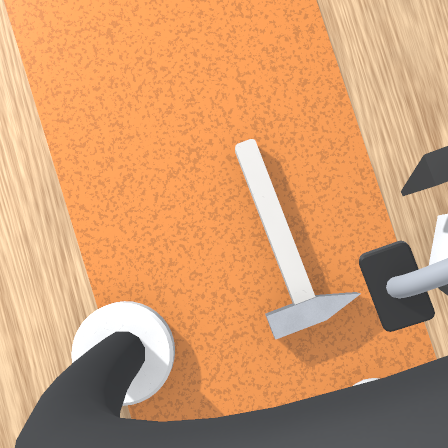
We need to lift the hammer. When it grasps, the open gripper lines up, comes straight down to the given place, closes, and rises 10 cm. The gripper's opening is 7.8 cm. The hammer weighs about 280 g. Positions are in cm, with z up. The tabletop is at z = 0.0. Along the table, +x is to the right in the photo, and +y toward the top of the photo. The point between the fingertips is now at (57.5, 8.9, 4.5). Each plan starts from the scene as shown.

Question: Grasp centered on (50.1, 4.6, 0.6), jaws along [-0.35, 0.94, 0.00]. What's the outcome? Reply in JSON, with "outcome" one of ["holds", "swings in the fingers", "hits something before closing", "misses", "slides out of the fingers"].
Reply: {"outcome": "holds"}

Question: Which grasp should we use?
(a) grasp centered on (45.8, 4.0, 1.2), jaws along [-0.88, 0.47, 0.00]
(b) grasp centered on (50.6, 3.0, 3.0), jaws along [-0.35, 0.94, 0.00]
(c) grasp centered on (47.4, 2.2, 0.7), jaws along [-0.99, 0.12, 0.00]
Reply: (c)

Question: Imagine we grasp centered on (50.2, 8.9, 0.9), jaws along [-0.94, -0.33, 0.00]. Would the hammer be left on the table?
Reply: Yes.

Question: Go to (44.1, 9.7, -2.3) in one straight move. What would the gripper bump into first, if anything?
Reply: The table
